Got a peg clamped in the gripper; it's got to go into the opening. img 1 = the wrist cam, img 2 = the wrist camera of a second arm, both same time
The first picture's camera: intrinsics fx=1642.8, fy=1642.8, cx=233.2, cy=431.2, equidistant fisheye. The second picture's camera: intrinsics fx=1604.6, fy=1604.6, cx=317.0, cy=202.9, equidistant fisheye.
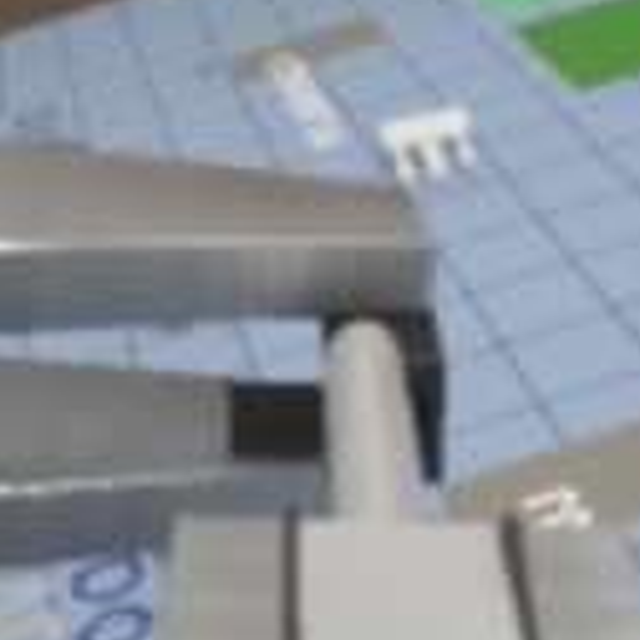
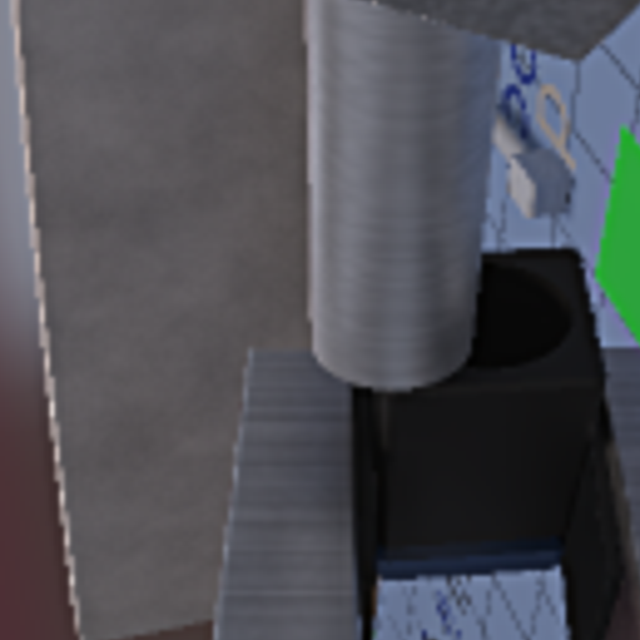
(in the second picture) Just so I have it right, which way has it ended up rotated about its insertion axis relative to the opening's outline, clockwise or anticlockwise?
Clockwise
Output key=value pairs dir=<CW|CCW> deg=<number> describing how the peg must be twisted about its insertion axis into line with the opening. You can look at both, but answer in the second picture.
dir=CCW deg=4
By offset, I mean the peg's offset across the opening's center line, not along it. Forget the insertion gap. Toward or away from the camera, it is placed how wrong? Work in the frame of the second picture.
Too much toward the camera
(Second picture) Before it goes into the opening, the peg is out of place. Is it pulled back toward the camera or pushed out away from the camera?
Pulled back
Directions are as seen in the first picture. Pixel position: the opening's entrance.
(386, 425)
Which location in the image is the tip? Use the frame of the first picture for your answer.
(361, 367)
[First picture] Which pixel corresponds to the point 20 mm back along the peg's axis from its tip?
(375, 480)
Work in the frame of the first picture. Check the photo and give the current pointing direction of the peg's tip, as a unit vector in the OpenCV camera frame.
[0.02, -0.46, 0.89]
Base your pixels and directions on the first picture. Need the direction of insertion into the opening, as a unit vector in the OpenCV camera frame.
[0.02, -0.47, 0.88]
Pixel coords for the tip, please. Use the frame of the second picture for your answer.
(391, 347)
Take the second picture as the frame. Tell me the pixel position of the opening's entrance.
(488, 315)
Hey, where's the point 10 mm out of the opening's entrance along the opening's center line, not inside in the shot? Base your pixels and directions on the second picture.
(503, 200)
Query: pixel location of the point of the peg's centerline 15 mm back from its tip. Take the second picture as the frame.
(399, 167)
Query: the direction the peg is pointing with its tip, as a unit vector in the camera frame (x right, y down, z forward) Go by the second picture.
[0.01, 0.67, 0.74]
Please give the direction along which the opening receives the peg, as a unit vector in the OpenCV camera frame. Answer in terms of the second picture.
[0.00, 0.67, 0.74]
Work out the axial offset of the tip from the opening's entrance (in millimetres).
0
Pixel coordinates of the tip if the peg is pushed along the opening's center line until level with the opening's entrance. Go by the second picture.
(391, 350)
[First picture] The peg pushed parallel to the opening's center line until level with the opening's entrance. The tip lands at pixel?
(361, 366)
